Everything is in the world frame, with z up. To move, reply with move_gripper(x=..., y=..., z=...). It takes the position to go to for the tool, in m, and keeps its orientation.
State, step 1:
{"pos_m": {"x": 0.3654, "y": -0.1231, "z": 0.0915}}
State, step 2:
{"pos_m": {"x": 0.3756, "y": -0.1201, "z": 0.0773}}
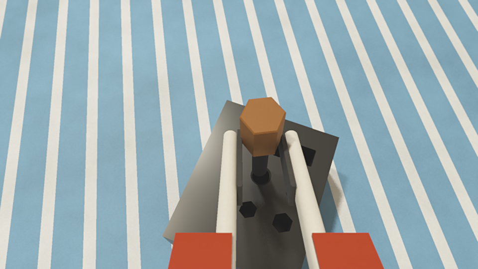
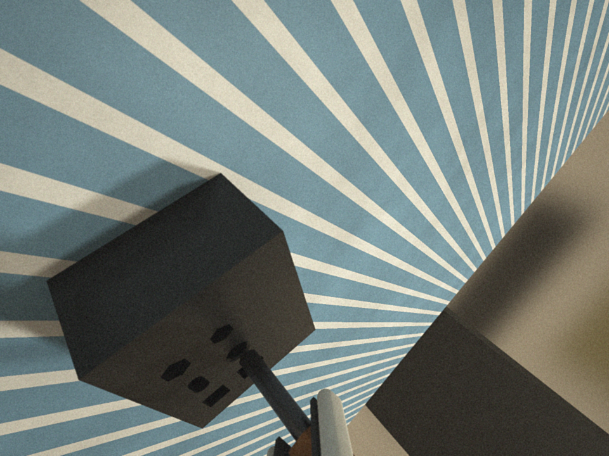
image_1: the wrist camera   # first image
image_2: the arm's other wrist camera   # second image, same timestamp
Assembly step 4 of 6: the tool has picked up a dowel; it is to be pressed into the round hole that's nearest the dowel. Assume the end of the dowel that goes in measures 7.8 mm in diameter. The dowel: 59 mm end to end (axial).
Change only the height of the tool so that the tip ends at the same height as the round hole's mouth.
move_gripper(x=0.3756, y=-0.1201, z=0.0747)
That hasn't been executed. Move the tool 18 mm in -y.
move_gripper(x=0.3756, y=-0.1381, z=0.0773)
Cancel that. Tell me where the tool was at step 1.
{"x": 0.3654, "y": -0.1231, "z": 0.0915}
